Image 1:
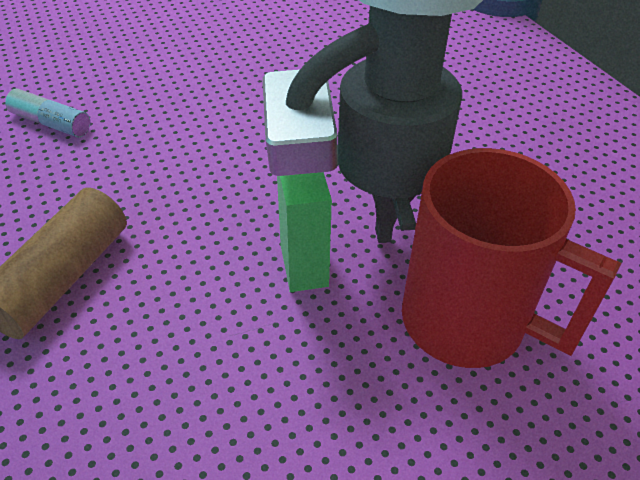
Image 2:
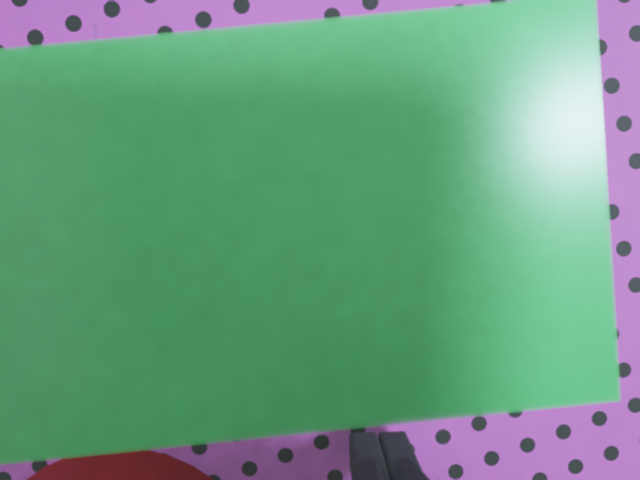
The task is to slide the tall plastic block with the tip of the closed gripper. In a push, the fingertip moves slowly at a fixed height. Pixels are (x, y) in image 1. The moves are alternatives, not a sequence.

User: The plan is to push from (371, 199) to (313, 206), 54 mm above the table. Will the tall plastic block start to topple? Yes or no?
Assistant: Yes

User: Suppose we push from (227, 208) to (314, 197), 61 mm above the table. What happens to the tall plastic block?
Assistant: It starts to tip over.
